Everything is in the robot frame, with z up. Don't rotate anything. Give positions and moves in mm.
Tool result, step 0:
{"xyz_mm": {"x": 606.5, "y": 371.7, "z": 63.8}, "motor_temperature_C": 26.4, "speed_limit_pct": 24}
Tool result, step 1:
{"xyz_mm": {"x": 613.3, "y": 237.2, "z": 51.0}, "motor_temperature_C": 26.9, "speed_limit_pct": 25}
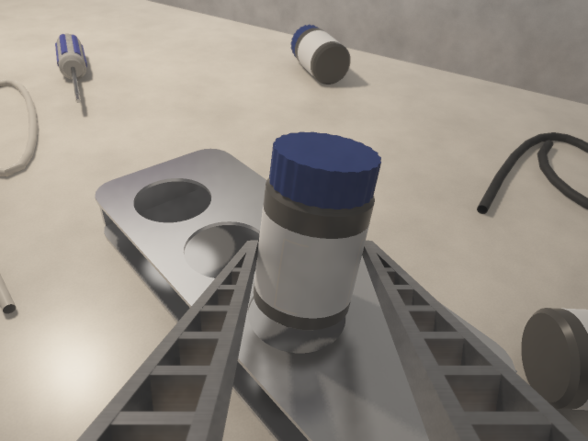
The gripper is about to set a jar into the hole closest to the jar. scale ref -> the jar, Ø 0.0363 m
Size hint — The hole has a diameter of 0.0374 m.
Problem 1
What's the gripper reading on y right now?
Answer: 237.2 mm
